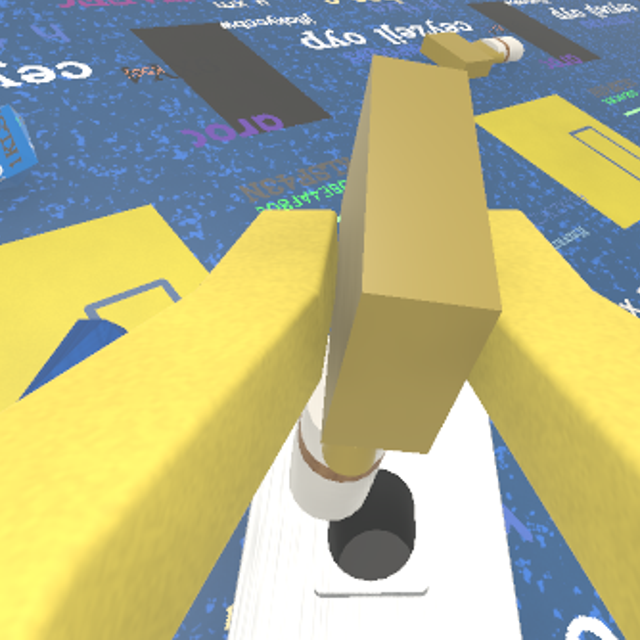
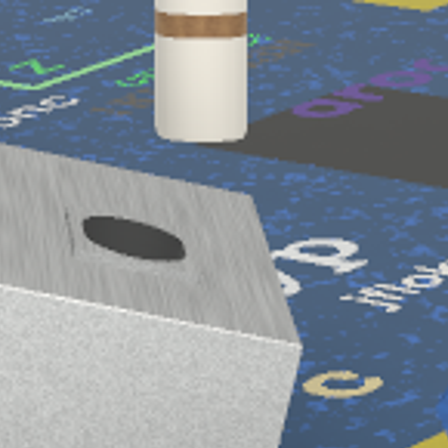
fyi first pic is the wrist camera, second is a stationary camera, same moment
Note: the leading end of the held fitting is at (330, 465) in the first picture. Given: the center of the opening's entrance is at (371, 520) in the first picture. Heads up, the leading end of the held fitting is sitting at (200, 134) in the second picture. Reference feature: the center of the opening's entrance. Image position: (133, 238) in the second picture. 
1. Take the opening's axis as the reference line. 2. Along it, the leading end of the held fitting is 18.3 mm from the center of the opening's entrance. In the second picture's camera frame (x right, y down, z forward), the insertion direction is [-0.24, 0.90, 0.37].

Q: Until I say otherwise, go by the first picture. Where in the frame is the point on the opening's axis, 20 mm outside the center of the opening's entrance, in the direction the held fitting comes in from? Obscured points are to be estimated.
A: (367, 458)
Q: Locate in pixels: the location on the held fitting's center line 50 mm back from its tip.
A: (386, 284)
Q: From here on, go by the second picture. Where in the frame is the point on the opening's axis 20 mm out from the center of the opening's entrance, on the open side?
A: (162, 115)
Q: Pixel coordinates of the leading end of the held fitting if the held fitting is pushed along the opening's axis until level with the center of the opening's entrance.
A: (174, 246)
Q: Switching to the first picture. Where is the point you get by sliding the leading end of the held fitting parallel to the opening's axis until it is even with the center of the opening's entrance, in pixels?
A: (336, 521)
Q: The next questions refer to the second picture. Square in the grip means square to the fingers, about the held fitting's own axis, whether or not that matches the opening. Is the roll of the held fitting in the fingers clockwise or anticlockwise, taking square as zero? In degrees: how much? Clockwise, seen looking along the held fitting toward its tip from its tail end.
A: Clockwise, 1 degree
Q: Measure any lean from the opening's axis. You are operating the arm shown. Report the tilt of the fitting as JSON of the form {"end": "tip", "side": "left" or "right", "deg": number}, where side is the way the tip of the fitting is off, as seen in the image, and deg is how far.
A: {"end": "tip", "side": "right", "deg": 13}
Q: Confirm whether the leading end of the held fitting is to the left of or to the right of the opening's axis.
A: Right
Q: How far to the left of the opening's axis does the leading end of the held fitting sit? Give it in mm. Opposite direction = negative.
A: -6.5
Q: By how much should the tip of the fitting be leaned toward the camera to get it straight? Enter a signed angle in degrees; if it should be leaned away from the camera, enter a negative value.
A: -6°
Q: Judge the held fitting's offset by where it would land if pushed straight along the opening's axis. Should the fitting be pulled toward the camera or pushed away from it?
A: pulled
